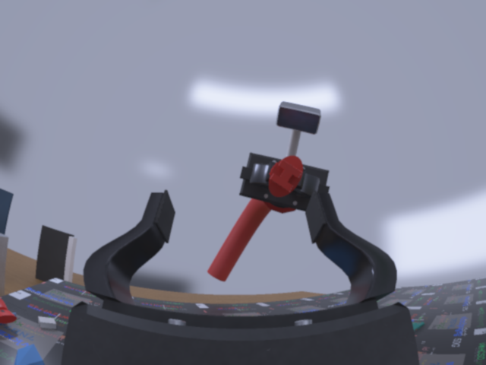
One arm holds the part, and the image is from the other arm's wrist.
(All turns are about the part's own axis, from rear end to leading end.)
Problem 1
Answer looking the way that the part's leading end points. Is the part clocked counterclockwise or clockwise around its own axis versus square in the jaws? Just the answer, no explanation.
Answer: counterclockwise

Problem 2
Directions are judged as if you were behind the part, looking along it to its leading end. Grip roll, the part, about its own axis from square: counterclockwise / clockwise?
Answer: counterclockwise

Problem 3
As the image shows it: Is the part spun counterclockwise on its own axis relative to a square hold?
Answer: no

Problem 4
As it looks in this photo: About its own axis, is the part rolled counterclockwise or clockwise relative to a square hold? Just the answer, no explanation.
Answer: clockwise
